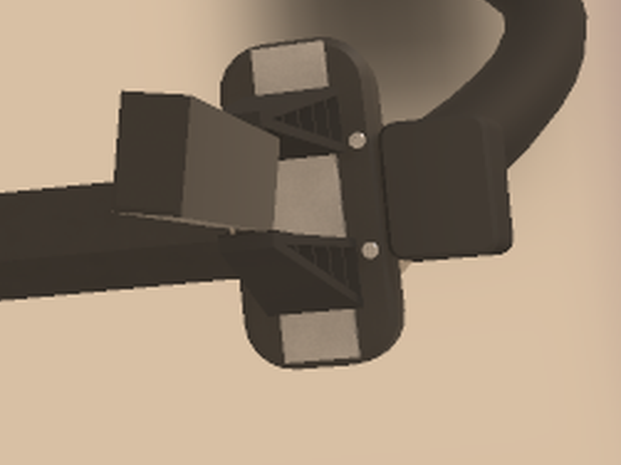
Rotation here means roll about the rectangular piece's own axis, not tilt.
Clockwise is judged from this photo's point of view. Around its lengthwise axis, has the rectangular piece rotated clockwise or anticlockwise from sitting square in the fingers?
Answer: Clockwise

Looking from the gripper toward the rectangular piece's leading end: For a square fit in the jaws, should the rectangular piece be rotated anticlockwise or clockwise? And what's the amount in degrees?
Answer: Clockwise, 11°

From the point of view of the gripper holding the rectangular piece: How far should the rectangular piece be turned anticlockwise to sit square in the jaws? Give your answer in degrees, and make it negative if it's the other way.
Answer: -11
